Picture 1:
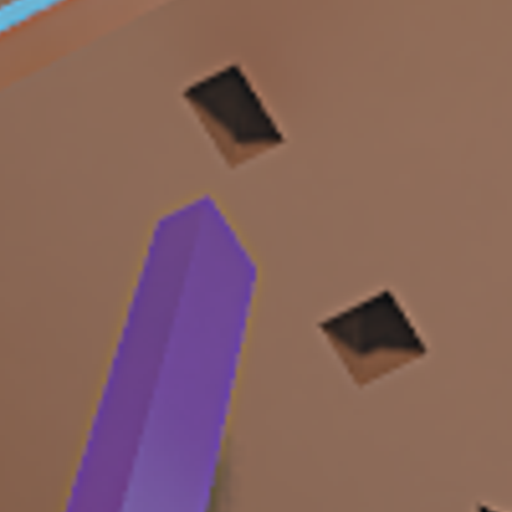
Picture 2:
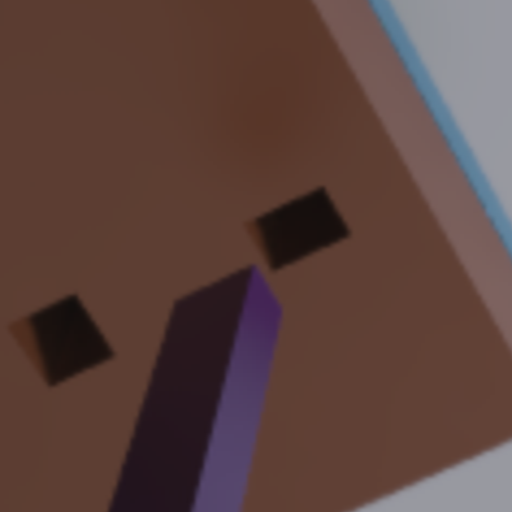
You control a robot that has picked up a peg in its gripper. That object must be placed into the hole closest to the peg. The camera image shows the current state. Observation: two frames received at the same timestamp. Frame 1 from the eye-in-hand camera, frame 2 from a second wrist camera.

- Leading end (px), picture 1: [208, 243]
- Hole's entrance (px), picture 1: [233, 116]
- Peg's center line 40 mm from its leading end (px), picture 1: [140, 501]
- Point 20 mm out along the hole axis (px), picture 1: [212, 205]
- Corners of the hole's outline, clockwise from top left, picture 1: [181, 91], [236, 63], [285, 141], [231, 169]
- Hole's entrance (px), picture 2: [297, 229]
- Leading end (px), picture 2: [229, 303]
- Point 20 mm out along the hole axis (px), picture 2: [282, 328]
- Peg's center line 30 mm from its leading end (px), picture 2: [182, 480]
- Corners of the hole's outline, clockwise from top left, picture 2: [242, 223], [323, 185], [352, 235], [272, 272]
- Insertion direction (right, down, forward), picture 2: [-0.05, -0.45, 0.89]
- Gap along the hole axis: 17.1 mm
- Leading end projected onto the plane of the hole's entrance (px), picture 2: [246, 220]
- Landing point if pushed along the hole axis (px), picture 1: [226, 165]
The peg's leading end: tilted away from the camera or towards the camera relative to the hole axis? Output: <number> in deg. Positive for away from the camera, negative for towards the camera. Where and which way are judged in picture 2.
1
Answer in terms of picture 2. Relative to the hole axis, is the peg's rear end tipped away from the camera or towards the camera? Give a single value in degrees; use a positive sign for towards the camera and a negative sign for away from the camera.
1
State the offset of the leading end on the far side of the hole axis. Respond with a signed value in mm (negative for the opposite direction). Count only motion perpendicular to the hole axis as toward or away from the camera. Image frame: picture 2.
0.0
